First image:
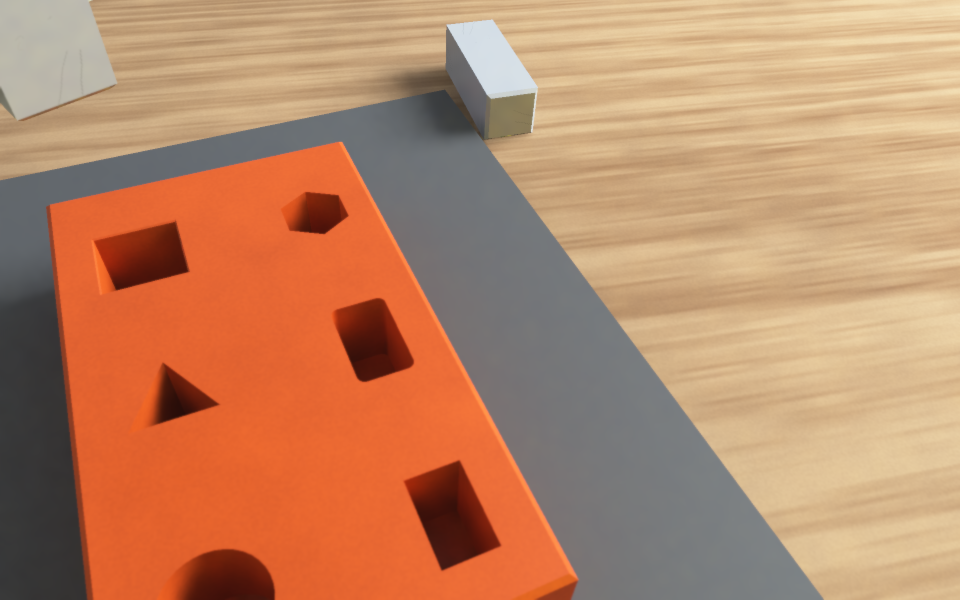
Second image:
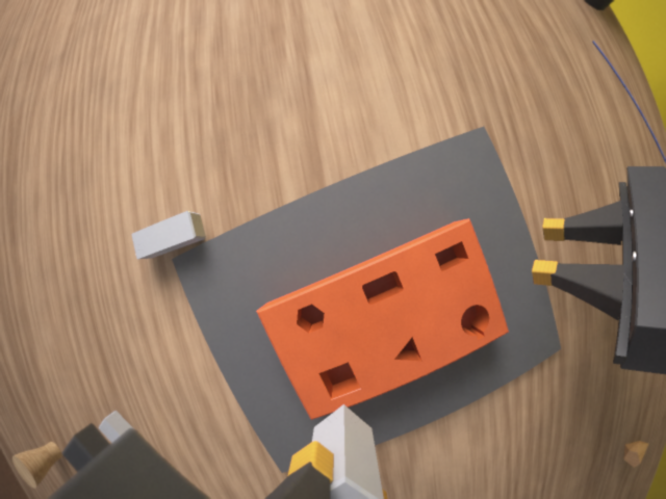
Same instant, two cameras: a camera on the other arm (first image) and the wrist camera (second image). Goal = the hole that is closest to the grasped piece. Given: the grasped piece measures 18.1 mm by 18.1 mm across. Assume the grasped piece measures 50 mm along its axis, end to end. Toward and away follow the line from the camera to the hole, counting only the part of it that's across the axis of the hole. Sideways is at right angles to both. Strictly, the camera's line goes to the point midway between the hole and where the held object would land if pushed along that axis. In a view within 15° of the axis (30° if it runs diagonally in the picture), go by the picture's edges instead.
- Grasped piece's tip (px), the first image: (49,85)
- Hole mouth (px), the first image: (139,255)
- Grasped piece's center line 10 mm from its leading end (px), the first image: (27,35)
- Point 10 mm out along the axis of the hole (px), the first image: (126,222)
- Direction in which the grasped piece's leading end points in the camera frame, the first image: [-0.05, 0.67, 0.74]
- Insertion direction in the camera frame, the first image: [-0.05, 0.67, 0.74]
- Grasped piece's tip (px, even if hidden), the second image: (343,426)
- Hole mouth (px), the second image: (339,381)
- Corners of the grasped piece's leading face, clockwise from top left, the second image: (318,426), (343,406), (367,427), (342,446)
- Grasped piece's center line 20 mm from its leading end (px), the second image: (343,452)
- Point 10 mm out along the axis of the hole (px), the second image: (339,388)
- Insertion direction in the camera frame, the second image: [0.00, 0.00, 1.00]
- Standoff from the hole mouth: 44.9 mm
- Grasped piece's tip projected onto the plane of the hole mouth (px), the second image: (342,386)
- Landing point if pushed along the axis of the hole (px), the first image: (123,259)
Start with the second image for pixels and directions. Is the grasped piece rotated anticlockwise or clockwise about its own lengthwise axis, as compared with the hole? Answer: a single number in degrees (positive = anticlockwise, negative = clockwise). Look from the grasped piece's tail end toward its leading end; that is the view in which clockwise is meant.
+20
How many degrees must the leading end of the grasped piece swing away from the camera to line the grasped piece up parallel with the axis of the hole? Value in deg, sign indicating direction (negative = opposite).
0
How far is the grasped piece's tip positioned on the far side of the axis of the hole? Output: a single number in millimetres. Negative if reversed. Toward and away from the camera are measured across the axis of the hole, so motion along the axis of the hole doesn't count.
+3.2
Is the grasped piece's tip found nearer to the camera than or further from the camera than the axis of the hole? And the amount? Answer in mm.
3.2 mm further
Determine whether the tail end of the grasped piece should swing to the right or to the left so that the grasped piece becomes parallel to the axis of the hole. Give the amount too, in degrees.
0°
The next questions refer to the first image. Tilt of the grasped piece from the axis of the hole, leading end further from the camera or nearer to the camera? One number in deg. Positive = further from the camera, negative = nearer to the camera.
0
